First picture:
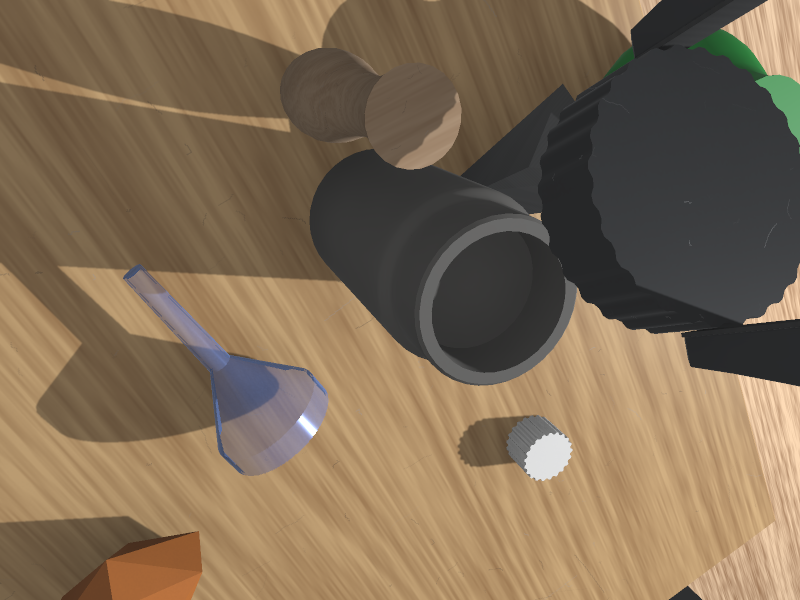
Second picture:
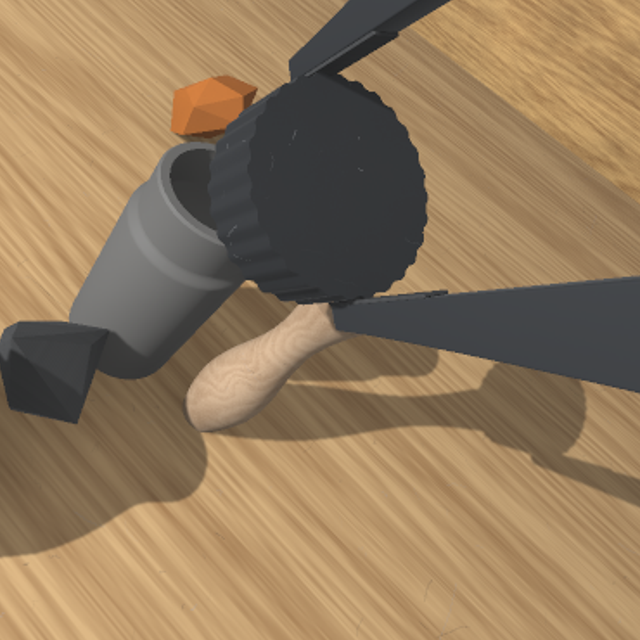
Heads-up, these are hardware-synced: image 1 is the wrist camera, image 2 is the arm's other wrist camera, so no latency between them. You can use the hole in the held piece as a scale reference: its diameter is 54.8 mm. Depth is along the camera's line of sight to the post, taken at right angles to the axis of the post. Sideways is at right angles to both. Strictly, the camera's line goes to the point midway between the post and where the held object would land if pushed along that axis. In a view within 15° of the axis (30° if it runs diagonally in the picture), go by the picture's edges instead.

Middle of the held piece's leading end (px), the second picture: [297, 200]
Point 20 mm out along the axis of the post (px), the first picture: [536, 329]
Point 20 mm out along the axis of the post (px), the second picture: [249, 153]
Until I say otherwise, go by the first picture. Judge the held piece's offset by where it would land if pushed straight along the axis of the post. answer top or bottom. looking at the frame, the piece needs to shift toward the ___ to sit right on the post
bottom
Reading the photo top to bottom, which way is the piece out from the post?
Toward the top
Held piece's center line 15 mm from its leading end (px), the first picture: [699, 186]
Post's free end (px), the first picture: [500, 304]
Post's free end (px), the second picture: [222, 190]
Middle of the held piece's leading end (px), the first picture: [649, 204]
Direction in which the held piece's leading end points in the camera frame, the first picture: [-0.37, 0.12, 0.92]
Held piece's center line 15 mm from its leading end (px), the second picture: [337, 186]
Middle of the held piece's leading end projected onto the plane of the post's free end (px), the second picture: [230, 274]
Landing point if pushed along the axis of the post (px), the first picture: [556, 175]
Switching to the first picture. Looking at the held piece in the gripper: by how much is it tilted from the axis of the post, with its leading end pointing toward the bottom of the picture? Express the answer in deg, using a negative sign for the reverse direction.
24
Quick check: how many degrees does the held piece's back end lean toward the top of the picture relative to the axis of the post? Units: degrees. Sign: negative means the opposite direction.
24
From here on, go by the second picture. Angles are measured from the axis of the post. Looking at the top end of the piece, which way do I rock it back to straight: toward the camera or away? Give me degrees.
Away from the camera, 18°
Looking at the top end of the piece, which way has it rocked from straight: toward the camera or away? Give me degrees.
Toward the camera, 18°
